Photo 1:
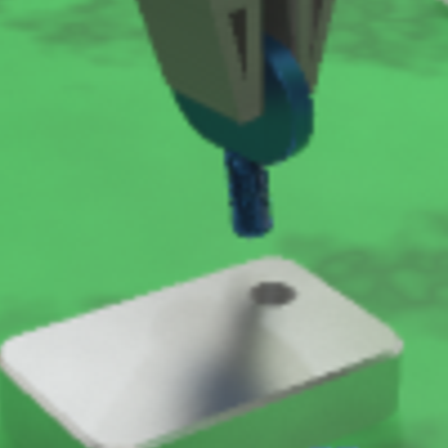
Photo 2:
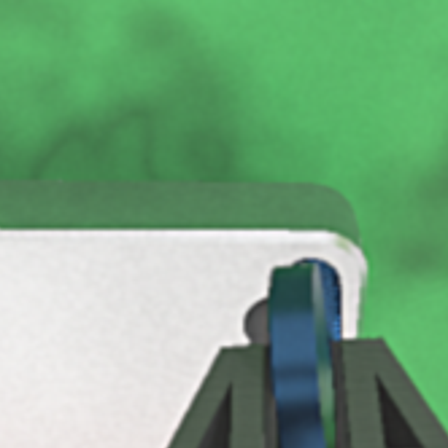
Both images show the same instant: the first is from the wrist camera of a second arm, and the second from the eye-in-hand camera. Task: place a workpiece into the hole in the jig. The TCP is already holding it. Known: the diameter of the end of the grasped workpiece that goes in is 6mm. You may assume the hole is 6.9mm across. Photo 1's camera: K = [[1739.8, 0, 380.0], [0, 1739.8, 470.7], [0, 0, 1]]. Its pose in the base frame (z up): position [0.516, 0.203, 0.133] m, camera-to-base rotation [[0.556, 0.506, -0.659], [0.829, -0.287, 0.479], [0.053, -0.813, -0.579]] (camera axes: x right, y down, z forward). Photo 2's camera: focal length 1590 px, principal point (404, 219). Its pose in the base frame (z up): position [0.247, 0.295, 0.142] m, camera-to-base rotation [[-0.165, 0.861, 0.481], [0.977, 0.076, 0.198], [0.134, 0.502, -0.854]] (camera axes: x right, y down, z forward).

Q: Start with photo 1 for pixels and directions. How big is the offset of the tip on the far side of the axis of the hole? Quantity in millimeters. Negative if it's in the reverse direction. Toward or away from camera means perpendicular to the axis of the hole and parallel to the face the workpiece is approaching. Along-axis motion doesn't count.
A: 8
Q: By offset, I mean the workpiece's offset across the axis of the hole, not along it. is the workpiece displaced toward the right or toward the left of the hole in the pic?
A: toward the left
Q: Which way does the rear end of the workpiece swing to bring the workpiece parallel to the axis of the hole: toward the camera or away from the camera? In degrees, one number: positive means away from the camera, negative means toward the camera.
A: 2
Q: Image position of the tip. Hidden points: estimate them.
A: (252, 229)
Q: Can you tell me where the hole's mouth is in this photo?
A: (273, 294)
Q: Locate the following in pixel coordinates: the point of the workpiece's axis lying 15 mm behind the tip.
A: (242, 132)
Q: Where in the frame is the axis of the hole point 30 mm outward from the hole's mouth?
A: (277, 93)
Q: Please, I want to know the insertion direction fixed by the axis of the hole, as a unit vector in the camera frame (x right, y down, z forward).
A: [-0.05, 0.81, 0.58]
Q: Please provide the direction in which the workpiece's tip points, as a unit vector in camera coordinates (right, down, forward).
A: [0.05, 0.79, 0.60]
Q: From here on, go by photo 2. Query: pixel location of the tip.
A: (310, 283)
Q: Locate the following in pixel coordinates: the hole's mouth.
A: (277, 323)
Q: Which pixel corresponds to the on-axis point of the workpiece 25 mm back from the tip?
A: (306, 439)
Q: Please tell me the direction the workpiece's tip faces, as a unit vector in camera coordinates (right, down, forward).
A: [-0.04, -0.47, 0.88]
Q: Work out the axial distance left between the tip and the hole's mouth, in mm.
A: 6 mm
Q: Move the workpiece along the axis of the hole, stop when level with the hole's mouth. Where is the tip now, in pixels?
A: (305, 251)
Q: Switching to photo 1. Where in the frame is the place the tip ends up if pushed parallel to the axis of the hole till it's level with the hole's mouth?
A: (252, 264)
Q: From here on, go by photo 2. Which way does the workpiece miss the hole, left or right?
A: right
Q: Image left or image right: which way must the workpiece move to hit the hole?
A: Image left
